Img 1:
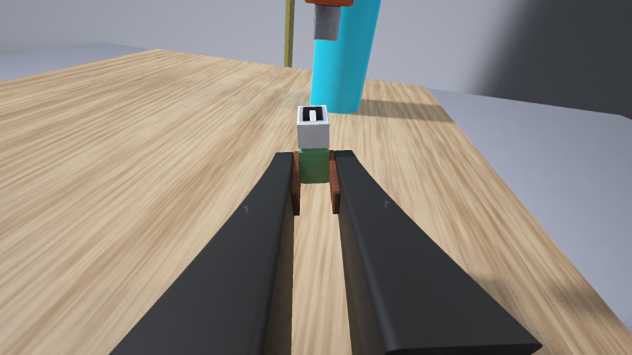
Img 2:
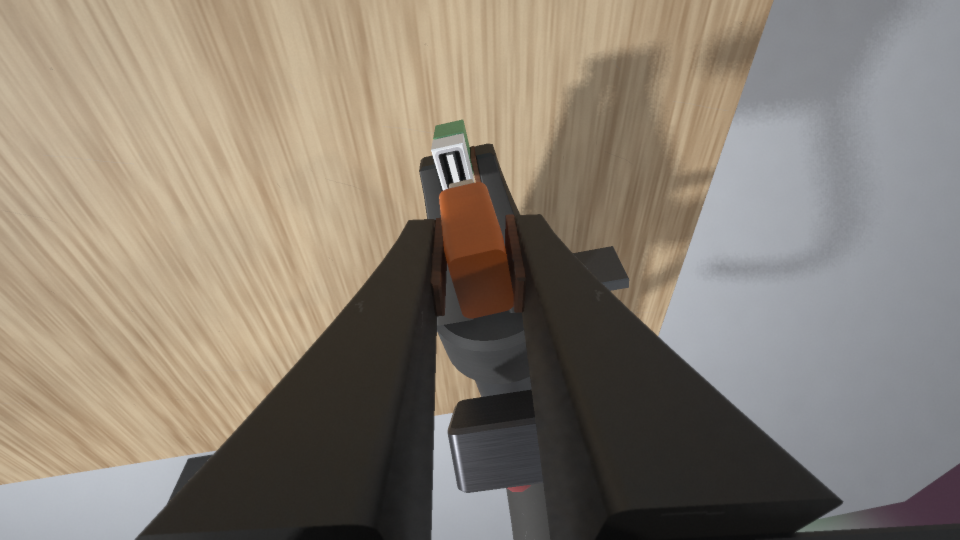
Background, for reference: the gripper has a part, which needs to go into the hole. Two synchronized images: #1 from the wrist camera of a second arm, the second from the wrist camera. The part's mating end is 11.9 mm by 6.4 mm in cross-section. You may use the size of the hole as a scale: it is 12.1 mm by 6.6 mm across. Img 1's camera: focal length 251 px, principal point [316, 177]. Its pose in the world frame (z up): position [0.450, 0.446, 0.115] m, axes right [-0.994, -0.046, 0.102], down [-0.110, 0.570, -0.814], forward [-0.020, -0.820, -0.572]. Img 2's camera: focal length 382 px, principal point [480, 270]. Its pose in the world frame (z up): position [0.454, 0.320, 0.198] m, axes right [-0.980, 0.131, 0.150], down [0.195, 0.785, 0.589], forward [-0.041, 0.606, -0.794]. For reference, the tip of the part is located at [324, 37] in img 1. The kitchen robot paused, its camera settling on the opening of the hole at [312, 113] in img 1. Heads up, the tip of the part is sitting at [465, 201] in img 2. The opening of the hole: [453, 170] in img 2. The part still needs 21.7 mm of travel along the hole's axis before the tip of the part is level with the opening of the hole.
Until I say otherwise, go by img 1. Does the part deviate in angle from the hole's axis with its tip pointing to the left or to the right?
Left
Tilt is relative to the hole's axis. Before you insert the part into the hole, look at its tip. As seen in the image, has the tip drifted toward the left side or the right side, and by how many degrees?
The left side, 6 degrees
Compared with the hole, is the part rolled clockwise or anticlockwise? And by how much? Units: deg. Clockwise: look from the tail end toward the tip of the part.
Clockwise, 1 degree
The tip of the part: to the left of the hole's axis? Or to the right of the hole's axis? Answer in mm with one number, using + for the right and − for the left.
4
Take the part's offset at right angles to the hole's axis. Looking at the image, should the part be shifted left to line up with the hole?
Yes
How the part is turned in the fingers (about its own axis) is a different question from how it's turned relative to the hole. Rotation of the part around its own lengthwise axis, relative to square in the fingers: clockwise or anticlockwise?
Anticlockwise
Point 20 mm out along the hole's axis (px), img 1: [310, 44]
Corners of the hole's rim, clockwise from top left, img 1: [302, 107], [322, 106], [323, 120], [302, 121]
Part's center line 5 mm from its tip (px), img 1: [326, 15]
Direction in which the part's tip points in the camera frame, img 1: [-0.08, 0.81, 0.59]
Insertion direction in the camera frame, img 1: [0.02, 0.81, 0.59]
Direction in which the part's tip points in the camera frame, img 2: [-0.13, -0.61, 0.78]
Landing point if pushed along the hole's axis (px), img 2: [465, 167]
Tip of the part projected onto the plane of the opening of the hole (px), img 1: [324, 112]
